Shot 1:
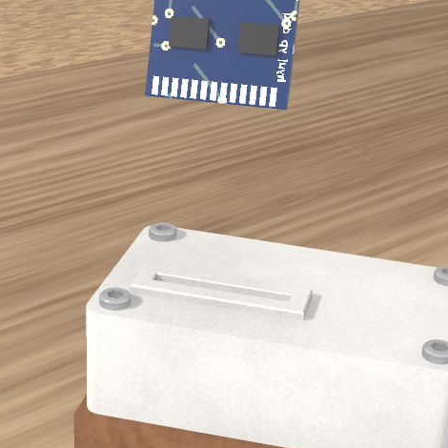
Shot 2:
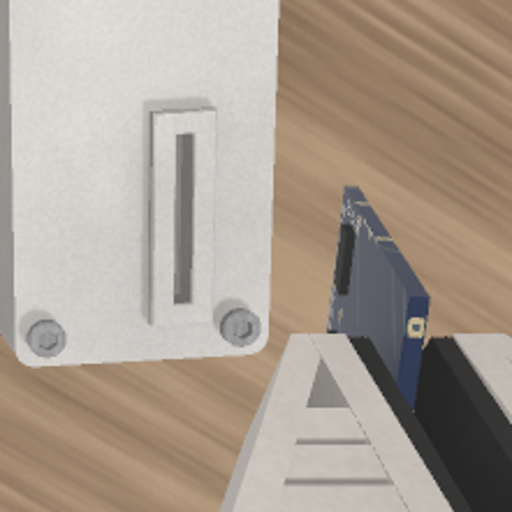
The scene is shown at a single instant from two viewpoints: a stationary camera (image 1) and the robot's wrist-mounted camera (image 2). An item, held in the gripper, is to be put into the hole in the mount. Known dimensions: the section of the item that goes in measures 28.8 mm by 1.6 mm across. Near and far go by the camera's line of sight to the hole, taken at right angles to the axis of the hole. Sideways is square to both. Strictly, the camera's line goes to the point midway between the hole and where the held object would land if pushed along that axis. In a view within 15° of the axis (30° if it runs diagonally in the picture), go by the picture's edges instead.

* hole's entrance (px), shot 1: (222, 286)
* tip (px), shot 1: (215, 102)
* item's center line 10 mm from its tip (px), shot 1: (220, 51)
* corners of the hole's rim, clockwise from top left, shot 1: (157, 273), (291, 294), (288, 301), (153, 279)
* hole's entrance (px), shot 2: (184, 220)
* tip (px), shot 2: (338, 290)
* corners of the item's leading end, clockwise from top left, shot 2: (344, 185), (358, 186), (332, 390), (319, 389)
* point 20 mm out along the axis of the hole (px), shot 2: (231, 242)
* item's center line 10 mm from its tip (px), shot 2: (346, 312)
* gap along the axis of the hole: 43.1 mm
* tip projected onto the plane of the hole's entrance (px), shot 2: (211, 231)
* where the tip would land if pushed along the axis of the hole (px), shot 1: (206, 295)
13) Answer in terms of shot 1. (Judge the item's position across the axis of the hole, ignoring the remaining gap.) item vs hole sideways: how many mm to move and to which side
3.4 mm, right
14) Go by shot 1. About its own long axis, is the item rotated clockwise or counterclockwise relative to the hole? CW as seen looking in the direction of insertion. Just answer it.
clockwise
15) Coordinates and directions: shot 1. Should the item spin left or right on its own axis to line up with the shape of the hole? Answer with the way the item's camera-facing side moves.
right
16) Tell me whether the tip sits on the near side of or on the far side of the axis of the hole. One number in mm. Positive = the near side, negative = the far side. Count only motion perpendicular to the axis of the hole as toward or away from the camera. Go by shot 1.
+4.2
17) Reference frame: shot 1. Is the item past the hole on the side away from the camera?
No
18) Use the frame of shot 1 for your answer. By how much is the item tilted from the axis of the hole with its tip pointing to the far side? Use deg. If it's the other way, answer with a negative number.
-22
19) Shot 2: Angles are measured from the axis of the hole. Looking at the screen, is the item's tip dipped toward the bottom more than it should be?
No
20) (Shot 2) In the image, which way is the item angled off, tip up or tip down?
Tip up
